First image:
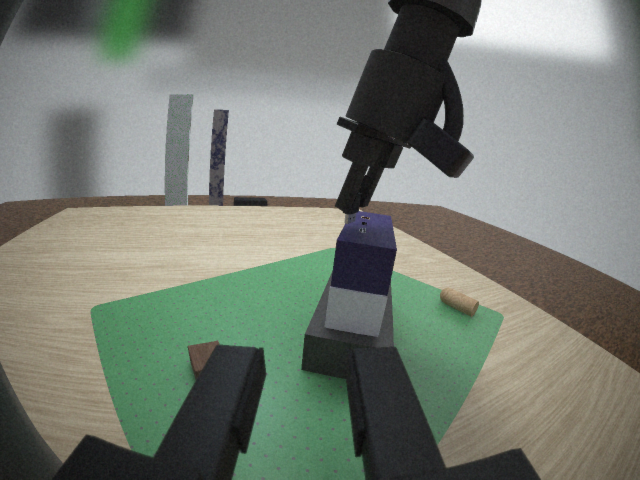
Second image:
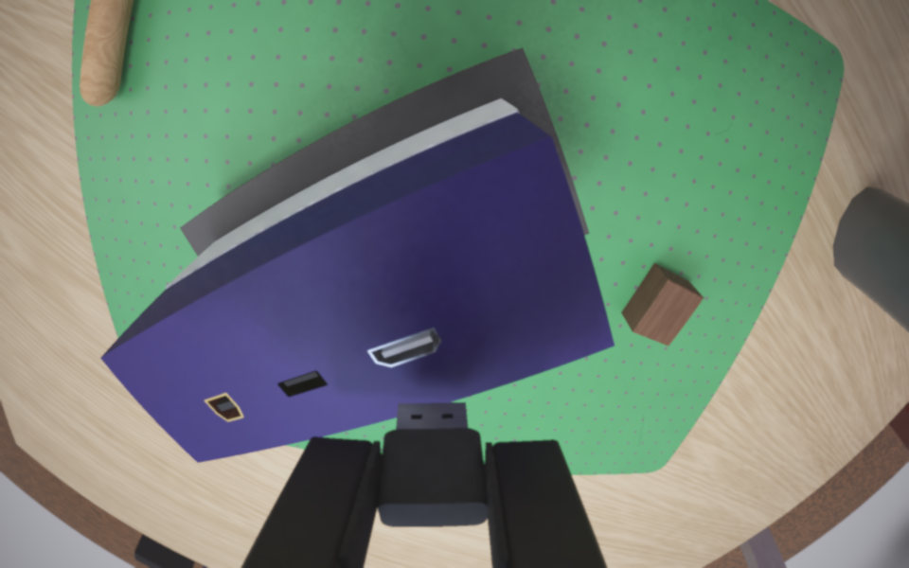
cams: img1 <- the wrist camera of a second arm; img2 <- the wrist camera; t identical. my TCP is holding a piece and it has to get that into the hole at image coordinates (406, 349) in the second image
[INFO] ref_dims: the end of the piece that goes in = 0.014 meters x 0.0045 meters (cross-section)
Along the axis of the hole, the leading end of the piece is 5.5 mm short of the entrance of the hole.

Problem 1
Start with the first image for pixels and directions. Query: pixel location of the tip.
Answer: (349, 222)

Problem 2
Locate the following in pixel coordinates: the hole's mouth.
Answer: (362, 230)

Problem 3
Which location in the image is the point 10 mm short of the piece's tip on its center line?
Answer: (350, 211)

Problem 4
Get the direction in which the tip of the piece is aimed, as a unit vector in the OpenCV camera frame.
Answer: [-0.11, 0.93, 0.36]

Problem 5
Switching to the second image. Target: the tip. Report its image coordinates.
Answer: (432, 409)

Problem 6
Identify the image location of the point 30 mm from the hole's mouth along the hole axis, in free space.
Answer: (388, 471)

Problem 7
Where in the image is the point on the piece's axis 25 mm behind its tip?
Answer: (433, 510)

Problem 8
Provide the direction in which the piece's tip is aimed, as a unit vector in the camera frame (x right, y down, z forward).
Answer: [-0.04, -0.45, 0.89]

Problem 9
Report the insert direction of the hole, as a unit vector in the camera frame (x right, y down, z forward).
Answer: [0.00, -0.49, 0.87]

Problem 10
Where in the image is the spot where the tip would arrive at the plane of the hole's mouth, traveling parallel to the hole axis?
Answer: (433, 391)

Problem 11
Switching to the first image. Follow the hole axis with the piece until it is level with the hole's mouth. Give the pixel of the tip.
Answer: (348, 228)

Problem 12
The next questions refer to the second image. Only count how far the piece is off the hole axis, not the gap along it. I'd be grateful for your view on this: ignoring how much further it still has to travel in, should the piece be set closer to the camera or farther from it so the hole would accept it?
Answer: closer

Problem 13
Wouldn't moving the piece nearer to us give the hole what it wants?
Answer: Yes

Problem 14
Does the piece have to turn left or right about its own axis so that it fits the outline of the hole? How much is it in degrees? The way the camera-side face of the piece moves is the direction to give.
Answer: Left, 24°

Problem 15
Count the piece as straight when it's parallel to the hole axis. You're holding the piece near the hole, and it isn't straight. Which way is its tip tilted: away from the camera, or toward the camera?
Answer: away

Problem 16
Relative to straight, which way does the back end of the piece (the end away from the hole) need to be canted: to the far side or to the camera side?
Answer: Far side
